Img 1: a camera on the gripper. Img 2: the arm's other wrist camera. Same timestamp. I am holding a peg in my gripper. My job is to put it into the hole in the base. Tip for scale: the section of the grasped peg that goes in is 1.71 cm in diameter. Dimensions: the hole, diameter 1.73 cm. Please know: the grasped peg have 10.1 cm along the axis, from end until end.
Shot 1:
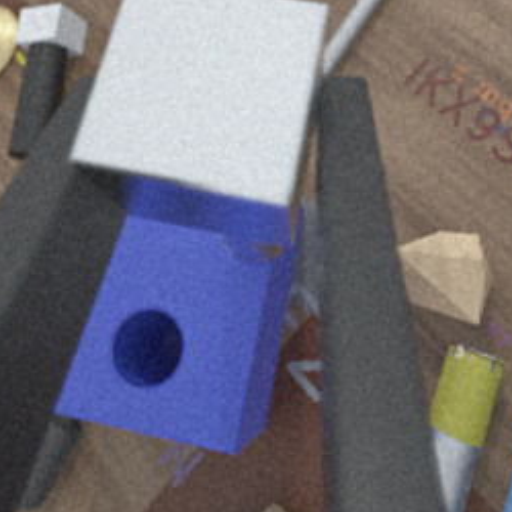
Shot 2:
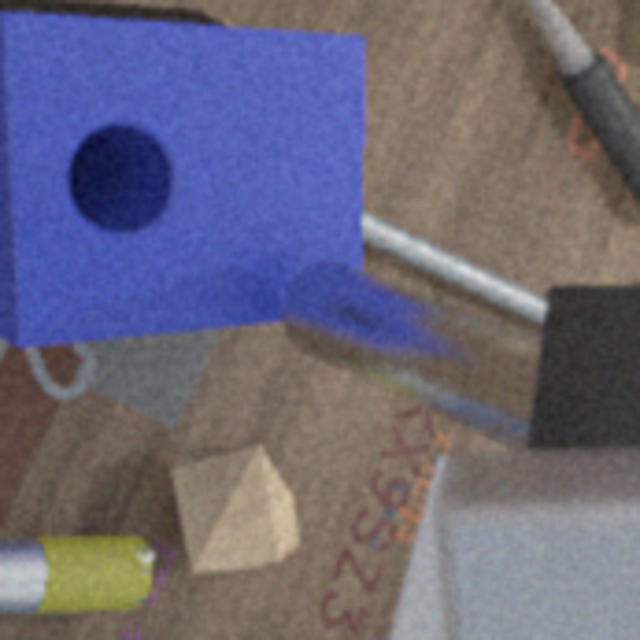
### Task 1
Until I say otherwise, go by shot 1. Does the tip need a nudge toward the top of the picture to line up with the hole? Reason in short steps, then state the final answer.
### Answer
Tip at x=255, y=227, hole at x=146, y=348
Gap along the axis ≈ 8.1 mm
Pushed straight in, it lands at x=260, y=232
Its miss has a component of 115.5 px toward the top of the picture
Scale that way ≈ 4.36 px/mm
Offset = 115.5 / 4.36 = 26.5 mm
So: No
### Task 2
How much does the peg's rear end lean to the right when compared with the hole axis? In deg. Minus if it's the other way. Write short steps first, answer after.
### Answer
Tip at x=255, y=227
50 mm back along its center line: x=239, y=179
If it were straight, that would be at x=215, y=190
The difference has a component of 23.2 px to the right
At about 5.55 px/mm, that's 23.2 / 5.55 = 4.2 mm
Its rear end leans asin(4.2 / 50) = 5° that way, so its tip points to the left
So: 5
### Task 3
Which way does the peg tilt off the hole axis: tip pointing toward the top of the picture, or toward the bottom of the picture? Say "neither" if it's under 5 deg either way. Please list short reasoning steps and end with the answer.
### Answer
Tip at x=255, y=227
50 mm back along its center line: x=239, y=179
If it were straight, that would be at x=215, y=190
The difference has a component of 11.0 px toward the top of the picture
At about 5.66 px/mm, that's 11.0 / 5.66 = 1.9 mm
Its rear end leans asin(1.9 / 50) = 2° that way, so its tip points toward the bottom of the picture
So: neither
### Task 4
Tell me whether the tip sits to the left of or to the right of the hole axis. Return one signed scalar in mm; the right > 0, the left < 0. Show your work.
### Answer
Tip at x=255, y=227, hole at x=146, y=348
Gap along the axis ≈ 8.1 mm
Pushed straight in, it lands at x=260, y=232
Its miss has a component of 108.2 px to the right
Scale that way ≈ 4.04 px/mm
Offset = 108.2 / 4.04 = 26.8 mm
So: 26.8
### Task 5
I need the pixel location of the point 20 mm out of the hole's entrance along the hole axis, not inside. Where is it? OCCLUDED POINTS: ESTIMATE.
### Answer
x=120, y=349
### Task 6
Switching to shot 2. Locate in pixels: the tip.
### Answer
x=319, y=306
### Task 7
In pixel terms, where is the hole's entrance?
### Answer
x=123, y=180
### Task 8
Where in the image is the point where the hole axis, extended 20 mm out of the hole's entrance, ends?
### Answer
x=181, y=195
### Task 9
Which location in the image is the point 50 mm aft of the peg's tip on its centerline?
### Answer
x=509, y=386
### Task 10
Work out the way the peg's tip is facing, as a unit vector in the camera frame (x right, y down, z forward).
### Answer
[-0.72, -0.29, 0.63]
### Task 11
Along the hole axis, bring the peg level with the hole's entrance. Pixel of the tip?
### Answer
x=295, y=298
